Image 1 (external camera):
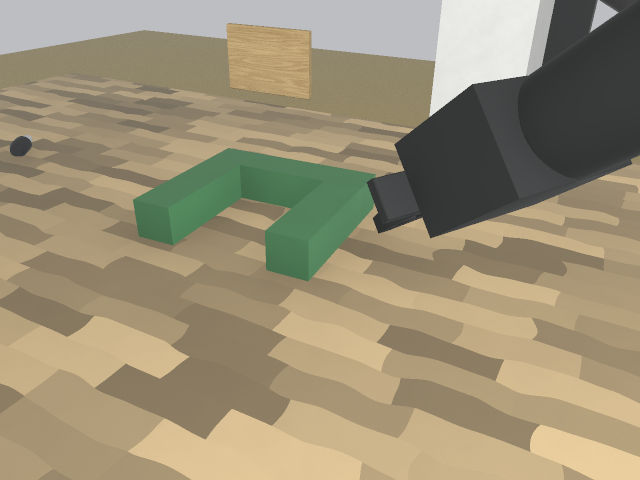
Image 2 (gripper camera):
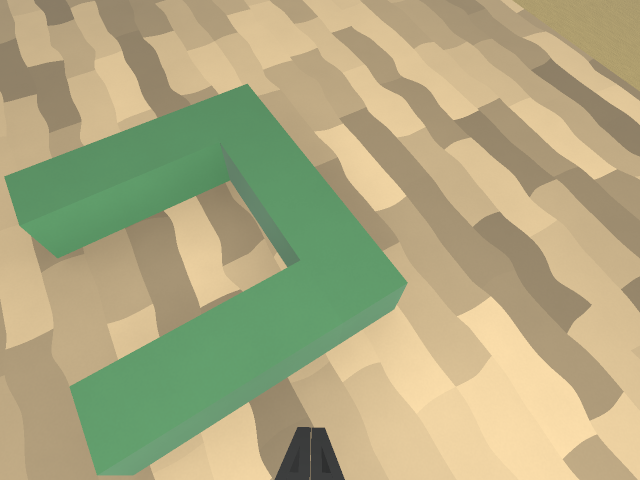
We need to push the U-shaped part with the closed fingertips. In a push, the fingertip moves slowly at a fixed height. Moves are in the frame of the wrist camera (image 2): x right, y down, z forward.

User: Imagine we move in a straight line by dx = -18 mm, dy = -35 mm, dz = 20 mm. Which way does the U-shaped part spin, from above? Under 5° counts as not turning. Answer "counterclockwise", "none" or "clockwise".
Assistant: none

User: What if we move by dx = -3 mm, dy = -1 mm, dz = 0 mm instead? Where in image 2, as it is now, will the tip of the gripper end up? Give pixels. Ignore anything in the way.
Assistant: (300, 436)

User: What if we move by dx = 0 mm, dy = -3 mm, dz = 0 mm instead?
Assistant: (310, 430)

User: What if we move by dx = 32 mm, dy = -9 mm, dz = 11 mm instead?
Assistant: (405, 398)
